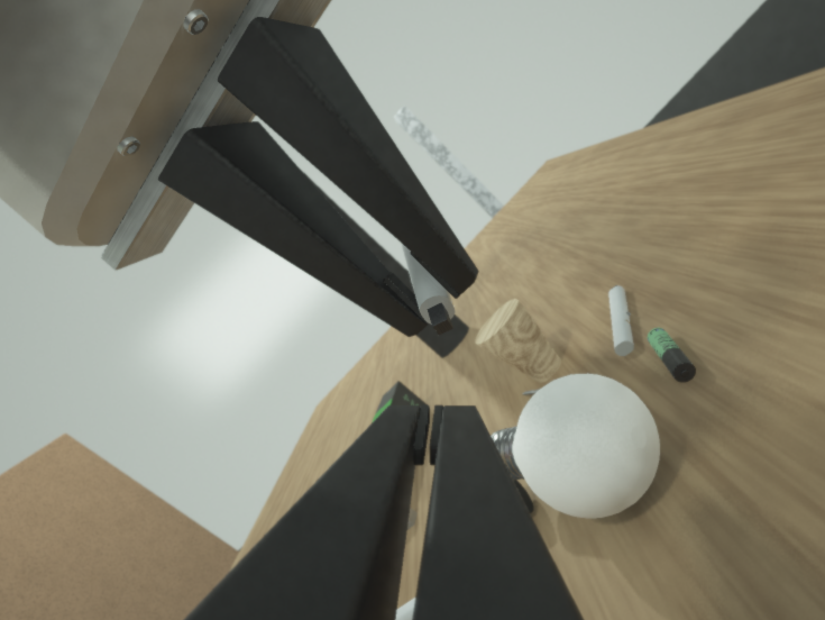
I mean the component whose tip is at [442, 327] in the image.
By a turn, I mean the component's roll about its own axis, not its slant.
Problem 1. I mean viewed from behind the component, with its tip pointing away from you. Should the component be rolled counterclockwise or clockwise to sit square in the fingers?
clockwise
